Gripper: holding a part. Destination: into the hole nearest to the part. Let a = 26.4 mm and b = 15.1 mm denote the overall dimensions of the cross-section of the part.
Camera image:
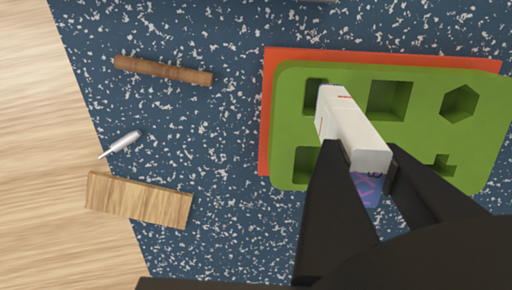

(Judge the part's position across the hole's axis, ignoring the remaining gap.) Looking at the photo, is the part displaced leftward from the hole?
No
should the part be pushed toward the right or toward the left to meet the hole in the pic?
toward the left
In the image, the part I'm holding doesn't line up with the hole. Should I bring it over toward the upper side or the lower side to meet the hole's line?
lower
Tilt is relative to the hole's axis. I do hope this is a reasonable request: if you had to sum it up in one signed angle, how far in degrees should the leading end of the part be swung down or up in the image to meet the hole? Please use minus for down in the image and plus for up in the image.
-4°
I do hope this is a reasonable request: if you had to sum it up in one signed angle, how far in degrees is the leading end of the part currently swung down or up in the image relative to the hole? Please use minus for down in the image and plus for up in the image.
+4°
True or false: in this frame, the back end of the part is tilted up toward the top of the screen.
False
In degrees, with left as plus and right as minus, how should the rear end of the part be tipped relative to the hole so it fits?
-3°
